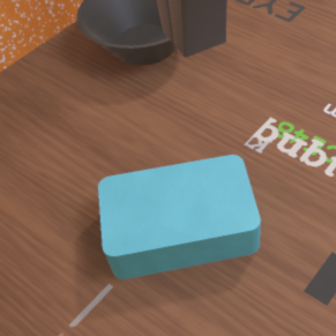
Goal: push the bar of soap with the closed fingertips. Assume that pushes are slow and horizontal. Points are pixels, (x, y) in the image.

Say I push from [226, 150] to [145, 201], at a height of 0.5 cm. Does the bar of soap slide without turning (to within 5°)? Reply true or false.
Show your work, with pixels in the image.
In the image, it goes mostly left.
The center of mass is at [179, 215]. Projected to the push's height, it's at [181, 223].
The push's line passes above the center of mass.
Pushing left, above the center of mass, turns it counterclockwise.
Answer: false
